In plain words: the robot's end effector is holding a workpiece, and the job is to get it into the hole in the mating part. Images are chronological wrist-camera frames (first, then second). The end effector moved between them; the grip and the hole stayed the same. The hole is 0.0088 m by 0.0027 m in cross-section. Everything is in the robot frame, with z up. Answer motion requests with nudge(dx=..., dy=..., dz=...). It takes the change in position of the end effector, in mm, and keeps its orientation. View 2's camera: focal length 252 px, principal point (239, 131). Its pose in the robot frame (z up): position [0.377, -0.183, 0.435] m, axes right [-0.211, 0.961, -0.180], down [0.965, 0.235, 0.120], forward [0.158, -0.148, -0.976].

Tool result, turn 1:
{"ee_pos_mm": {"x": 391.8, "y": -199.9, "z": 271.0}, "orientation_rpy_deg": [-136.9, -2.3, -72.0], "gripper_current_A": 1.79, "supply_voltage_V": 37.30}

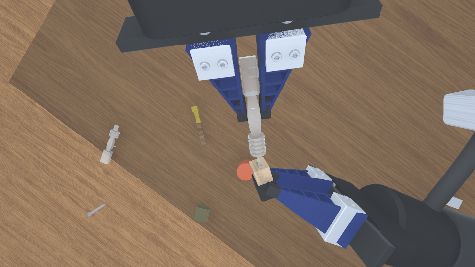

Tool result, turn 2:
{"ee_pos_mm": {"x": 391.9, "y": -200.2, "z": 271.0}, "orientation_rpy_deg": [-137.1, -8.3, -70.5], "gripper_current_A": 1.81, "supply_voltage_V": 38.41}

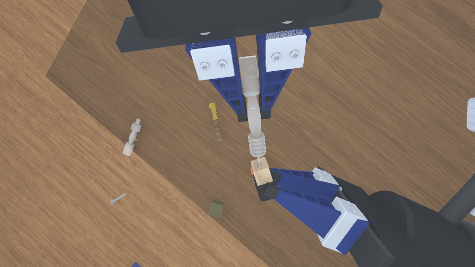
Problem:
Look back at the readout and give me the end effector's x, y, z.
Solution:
{"x": 391.9, "y": -200.2, "z": 271.0}
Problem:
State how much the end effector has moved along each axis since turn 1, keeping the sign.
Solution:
{"x": 0.1, "y": -0.3, "z": 0.0}
